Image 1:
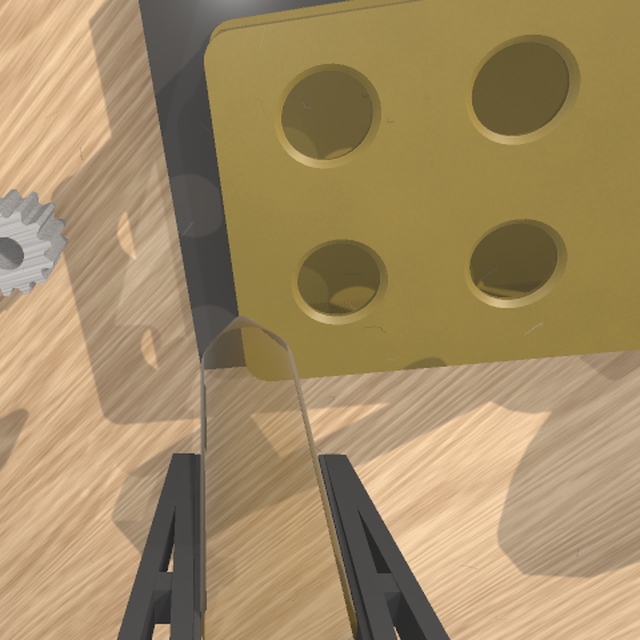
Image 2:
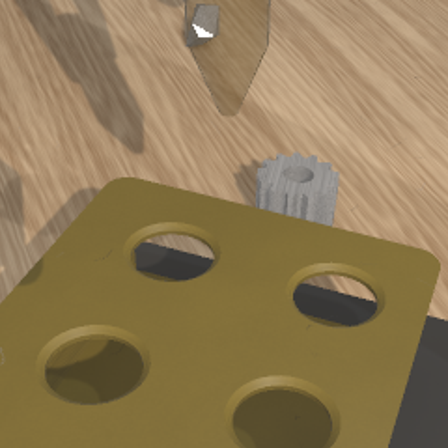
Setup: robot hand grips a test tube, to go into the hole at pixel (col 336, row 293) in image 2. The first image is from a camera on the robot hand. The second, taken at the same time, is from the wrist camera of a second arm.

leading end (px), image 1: [242, 324]
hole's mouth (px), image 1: [327, 117]
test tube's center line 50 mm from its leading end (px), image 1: [264, 508]
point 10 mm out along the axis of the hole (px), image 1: [333, 128]
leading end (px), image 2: [228, 111]
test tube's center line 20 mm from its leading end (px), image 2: [227, 20]
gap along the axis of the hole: 24.6 mm
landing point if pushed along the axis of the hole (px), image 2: [226, 204]
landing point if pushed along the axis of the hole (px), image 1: [241, 274]

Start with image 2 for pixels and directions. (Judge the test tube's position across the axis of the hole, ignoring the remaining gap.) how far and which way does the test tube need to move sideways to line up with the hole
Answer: 28.4 mm right

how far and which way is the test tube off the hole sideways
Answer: 28.4 mm left

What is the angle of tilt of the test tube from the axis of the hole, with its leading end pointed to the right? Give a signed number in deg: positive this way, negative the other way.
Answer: 1

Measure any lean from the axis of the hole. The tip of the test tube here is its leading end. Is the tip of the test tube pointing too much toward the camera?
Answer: No

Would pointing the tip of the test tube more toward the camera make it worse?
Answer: No

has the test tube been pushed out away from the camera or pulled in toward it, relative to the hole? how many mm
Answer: pushed out away from the camera, 31.8 mm

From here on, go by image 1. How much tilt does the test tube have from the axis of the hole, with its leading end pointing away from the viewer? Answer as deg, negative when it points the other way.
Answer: -1
